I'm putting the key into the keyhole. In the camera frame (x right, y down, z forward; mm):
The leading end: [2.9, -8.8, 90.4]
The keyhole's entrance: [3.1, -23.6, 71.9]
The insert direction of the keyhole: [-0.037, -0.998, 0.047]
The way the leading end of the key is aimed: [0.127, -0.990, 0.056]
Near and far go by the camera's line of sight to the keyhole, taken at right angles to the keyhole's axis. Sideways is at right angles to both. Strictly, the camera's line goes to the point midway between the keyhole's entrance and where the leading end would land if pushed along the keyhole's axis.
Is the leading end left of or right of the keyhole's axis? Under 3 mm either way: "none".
none
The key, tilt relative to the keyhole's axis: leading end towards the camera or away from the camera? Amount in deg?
1.0° away
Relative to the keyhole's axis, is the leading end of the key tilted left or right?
Right
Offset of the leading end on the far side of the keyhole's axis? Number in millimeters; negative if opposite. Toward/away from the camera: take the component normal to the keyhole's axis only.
19.1
